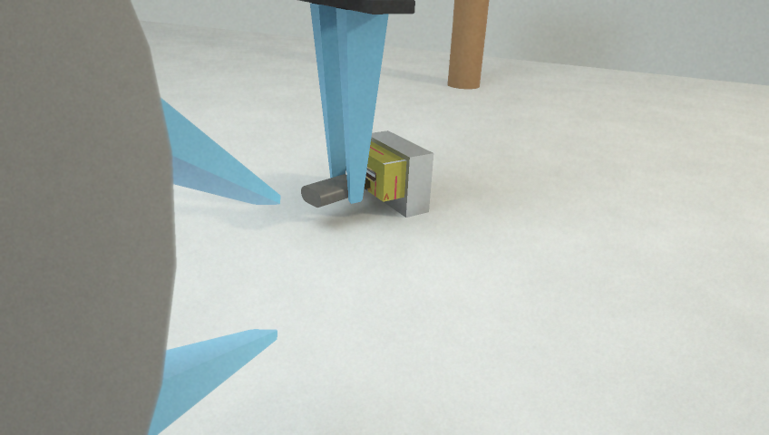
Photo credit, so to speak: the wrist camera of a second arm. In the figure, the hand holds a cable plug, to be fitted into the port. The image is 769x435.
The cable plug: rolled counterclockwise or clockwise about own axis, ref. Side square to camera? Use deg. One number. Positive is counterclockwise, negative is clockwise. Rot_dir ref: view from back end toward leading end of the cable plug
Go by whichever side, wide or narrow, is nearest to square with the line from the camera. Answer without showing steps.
-28.5

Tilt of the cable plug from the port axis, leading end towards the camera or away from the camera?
away

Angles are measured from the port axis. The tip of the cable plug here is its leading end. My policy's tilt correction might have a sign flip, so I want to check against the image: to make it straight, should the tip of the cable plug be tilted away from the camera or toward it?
The tip should be tilted toward the camera.

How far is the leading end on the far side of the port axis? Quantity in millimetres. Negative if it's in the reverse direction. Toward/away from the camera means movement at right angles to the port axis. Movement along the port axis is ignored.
1

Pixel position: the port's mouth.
(368, 173)

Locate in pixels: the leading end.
(361, 180)

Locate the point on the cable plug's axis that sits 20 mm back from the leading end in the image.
(336, 188)

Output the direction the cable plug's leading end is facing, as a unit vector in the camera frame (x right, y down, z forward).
[0.71, -0.28, 0.65]

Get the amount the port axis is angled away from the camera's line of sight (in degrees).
61.4

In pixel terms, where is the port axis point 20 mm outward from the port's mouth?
(339, 178)

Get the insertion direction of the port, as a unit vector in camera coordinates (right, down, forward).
[0.85, -0.20, 0.49]

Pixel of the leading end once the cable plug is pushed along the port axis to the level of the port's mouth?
(368, 179)
